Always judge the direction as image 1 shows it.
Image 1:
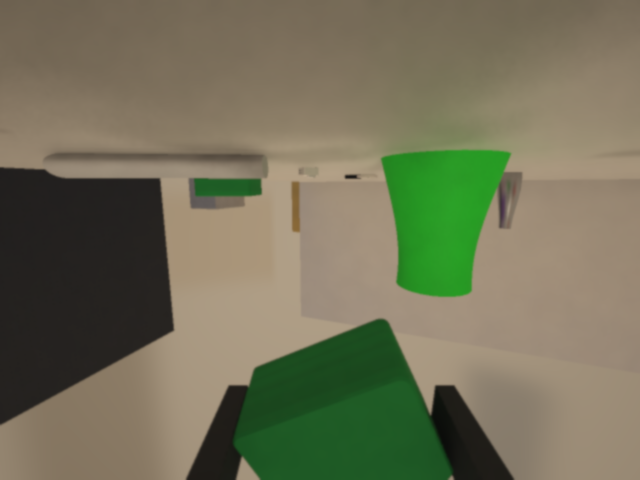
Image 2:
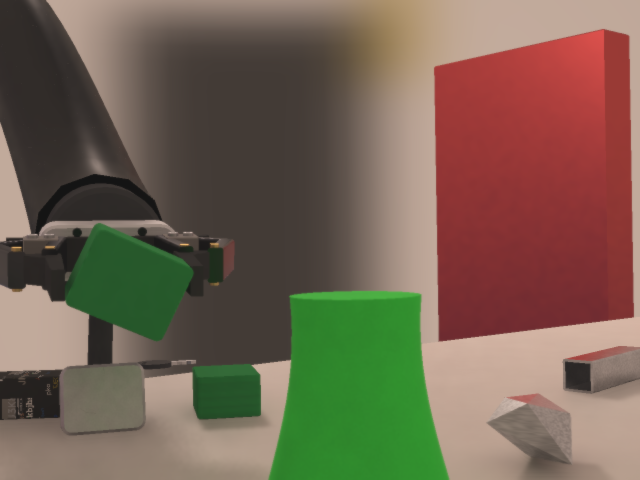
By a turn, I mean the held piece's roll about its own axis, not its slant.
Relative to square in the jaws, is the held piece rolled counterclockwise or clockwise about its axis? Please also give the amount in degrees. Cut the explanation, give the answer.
Counterclockwise, 25.2 degrees
